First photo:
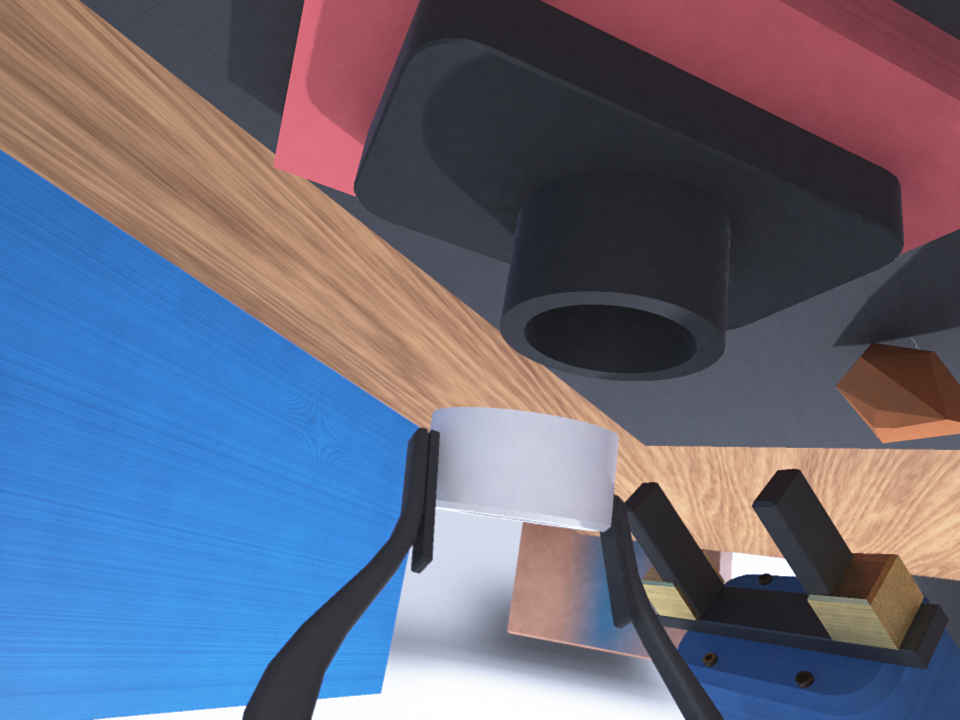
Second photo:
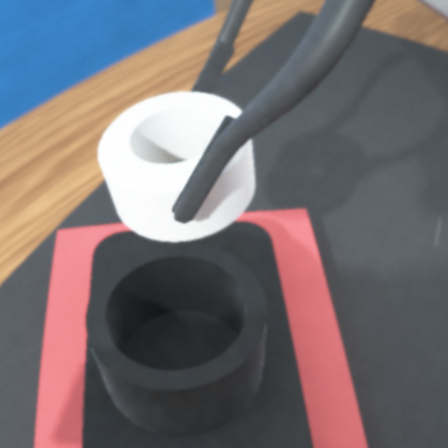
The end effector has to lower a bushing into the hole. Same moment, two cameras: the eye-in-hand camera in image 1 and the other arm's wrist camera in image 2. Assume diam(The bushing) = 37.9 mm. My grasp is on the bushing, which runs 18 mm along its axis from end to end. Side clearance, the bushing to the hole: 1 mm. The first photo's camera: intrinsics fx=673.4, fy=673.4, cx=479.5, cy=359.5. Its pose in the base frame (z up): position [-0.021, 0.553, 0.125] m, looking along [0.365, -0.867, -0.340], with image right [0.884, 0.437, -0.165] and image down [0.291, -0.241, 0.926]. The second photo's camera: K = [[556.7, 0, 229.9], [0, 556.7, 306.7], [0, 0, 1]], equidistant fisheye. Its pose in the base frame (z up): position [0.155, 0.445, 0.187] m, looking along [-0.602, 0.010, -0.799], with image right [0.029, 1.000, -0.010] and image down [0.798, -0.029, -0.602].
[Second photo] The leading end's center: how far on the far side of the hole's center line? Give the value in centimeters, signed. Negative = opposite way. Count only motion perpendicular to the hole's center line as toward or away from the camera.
2.01
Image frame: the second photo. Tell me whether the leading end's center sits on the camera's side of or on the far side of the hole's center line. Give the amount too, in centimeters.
far side, 2.01 cm
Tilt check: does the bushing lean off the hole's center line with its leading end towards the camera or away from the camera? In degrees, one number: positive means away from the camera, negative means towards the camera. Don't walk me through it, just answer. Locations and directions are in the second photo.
3.5
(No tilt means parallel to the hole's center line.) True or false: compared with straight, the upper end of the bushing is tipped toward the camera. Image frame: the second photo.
True
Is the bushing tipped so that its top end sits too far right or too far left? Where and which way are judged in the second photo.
left
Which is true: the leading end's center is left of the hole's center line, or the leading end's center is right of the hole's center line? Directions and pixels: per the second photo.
right
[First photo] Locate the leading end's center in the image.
[524, 427]
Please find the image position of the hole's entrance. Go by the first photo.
[608, 342]
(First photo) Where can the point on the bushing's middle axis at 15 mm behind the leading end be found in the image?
[515, 501]
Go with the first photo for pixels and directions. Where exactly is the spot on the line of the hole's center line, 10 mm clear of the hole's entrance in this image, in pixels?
[603, 382]
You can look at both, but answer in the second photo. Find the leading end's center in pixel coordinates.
[184, 186]
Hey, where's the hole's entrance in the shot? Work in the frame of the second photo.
[175, 309]
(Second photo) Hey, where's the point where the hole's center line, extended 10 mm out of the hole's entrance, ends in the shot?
[171, 286]
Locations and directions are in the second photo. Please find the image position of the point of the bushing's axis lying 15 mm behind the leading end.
[175, 144]
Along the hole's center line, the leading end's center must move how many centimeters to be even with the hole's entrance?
2.68 cm
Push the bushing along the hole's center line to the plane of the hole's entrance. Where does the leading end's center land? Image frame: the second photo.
[190, 253]
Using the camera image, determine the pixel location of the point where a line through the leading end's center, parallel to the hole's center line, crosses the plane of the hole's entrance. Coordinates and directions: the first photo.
[541, 309]
